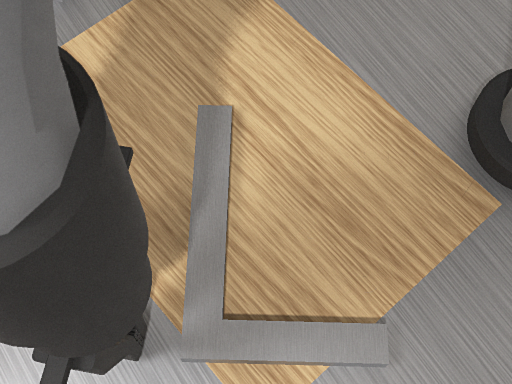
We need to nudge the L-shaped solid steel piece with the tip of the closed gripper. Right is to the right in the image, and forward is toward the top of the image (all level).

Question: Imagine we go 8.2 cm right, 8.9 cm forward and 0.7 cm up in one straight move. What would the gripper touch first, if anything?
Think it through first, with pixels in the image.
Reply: Path of the gripper's tip: (126, 340) to (269, 193)
Height above the table: 0.5 cm to 1.2 cm
After 3.3 cm, a finger hits the L-shaped solid steel piece at (186, 283).
Answer: The L-shaped solid steel piece
